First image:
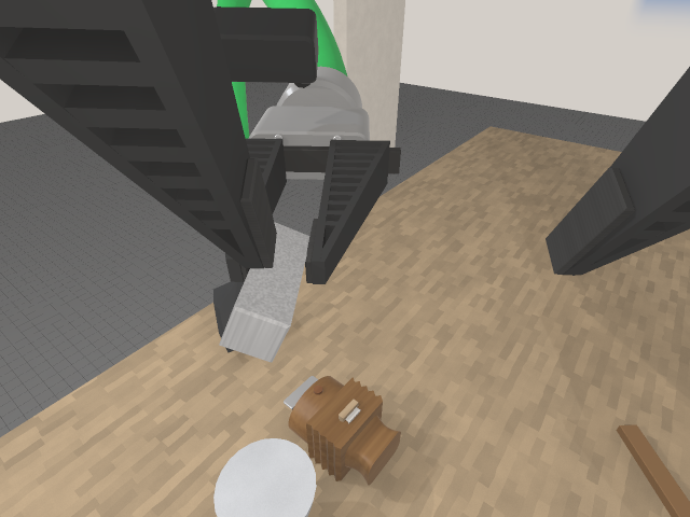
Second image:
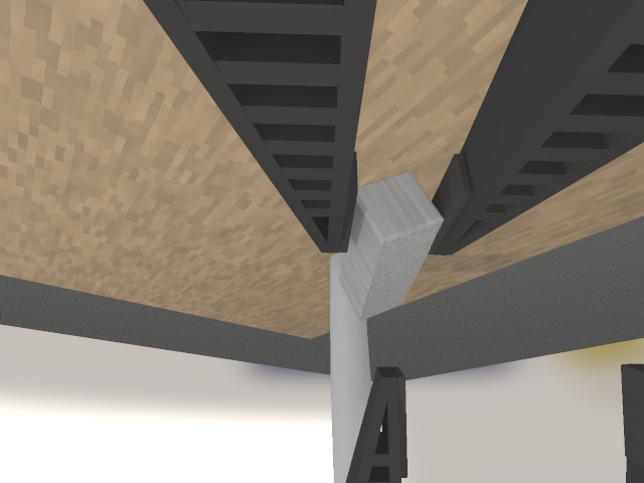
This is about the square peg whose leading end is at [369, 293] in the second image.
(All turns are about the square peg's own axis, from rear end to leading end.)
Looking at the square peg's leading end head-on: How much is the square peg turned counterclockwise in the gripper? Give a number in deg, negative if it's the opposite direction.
-24
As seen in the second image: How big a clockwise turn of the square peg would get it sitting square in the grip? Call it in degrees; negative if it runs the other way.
24
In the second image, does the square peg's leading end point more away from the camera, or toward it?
away
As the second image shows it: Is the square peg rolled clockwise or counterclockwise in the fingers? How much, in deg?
24 degrees counterclockwise
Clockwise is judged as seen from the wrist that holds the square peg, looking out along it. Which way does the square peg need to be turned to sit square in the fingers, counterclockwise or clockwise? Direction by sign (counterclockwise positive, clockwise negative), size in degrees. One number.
-24
